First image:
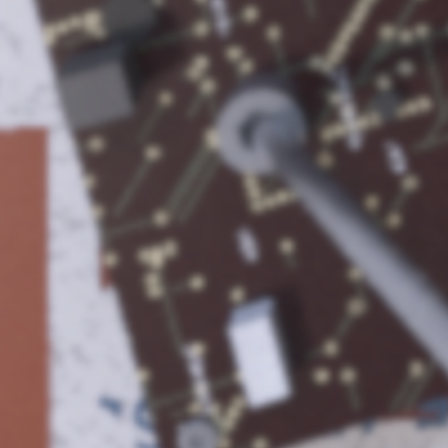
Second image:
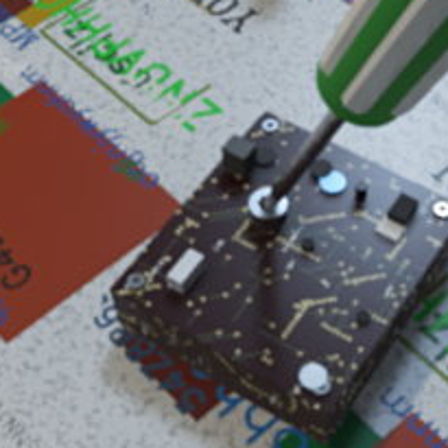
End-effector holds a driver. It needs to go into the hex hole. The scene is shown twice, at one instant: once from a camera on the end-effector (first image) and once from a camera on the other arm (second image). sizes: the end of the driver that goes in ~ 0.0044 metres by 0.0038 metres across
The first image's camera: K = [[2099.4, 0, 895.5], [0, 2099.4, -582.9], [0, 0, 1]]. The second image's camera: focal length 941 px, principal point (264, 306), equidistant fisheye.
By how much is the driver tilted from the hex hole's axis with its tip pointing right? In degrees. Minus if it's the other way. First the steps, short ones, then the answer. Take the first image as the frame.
Tip at (268, 134)
50 mm back along its center line: (425, 309)
If it were straight, that would be at (219, 315)
The difference has a component of 200.6 px right
At about 9.84 px/mm, that's 200.6 / 9.84 = 20.4 mm
Its rear end leans asin(20.4 / 50) = 24° that way, so its tip points left
Answer: -24

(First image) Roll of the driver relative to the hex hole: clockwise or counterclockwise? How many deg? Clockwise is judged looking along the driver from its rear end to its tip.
Hard to tell from this view: probably between 14° clockwise and 15° counterclockwise. A closer look or another angle would help.

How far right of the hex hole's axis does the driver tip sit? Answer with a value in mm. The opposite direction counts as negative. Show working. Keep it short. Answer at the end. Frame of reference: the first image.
Tip at (268, 134), hex hole at (260, 132)
Gap along the axis ≈ 0.9 mm
Pushed straight in, it lands at (268, 132)
Its miss has a component of 8.2 px right
Scale that way ≈ 8.19 px/mm
Offset = 8.2 / 8.19 = 1.0 mm
Answer: 1.0

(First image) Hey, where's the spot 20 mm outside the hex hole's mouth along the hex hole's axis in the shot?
(242, 195)

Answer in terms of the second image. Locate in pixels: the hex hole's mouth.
(267, 203)

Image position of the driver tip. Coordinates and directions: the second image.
(270, 203)

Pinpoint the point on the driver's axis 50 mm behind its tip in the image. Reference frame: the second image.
(318, 140)

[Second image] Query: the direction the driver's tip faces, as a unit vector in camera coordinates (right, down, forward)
[-0.21, 0.18, 0.96]

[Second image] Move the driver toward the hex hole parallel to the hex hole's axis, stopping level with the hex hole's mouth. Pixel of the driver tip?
(270, 205)

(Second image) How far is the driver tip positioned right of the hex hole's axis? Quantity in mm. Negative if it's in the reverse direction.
0.6
